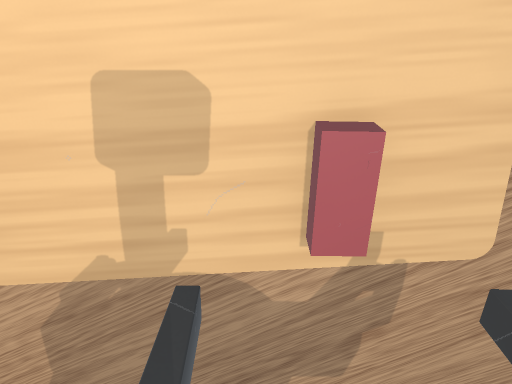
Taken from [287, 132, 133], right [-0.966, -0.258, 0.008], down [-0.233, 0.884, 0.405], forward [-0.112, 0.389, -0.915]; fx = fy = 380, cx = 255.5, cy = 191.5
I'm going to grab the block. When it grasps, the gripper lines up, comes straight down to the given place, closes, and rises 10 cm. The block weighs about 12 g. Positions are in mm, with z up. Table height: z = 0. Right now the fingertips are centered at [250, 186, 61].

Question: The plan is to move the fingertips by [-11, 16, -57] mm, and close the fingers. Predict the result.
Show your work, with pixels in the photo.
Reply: Open fingertips: [238, 241] and [409, 243]
Their height above the table: 4 mm
Way in: clear.
The fingers overlap it by 10 mm from their tips.
Width at the pads: 20 mm
Once gripped, the pads press on it head-on.
Weight: about 12 g
Center of mass: [341, 190], 22 mm horizontally from the middle of where it's gripped
The pads can hold that.
Answer: It's held firmly, and lifts cleanly.

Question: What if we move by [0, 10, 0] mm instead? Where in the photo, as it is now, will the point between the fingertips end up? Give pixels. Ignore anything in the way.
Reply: [329, 334]
